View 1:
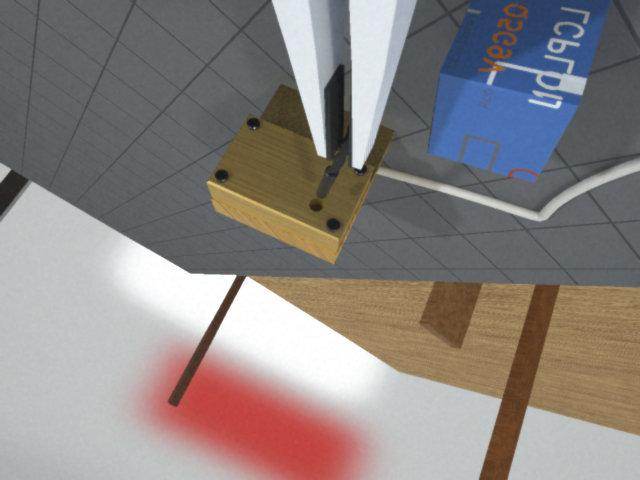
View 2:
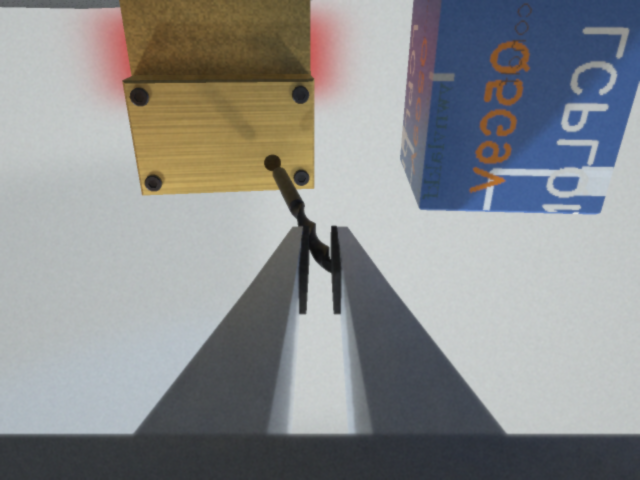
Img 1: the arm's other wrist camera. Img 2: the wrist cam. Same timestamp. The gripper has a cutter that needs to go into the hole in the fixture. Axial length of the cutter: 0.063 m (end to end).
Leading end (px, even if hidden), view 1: (321, 193)
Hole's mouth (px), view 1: (316, 204)
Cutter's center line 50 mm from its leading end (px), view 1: (343, 148)
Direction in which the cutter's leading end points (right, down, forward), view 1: [-0.14, 0.20, 0.97]
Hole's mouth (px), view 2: (272, 162)
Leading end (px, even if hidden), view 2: (279, 173)
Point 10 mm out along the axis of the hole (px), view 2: (273, 170)
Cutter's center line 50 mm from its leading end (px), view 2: (315, 242)
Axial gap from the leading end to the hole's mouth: 13.9 mm
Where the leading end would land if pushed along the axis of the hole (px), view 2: (277, 162)
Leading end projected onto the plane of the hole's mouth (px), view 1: (319, 206)
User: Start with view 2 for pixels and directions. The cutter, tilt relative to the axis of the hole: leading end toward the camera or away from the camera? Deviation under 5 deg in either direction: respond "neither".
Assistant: Toward
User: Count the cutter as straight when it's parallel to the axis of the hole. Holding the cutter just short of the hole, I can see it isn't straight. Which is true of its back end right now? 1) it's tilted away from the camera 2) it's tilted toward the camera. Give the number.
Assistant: 1
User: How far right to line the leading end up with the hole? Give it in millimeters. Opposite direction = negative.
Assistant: -1.8
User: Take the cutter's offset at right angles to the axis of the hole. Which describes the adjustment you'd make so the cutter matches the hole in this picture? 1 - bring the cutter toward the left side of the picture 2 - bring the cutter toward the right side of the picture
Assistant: 1
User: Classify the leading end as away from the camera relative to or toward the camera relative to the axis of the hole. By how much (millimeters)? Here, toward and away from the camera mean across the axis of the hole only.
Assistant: Away, 0.2 mm
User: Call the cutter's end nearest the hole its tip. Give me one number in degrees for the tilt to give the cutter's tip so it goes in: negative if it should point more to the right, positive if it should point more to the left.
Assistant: -8°
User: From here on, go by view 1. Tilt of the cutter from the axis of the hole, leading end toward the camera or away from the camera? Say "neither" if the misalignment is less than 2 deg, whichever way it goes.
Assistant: Away
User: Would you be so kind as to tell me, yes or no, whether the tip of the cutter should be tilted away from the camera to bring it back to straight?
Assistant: No
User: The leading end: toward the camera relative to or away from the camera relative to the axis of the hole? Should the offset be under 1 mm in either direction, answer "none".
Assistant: none
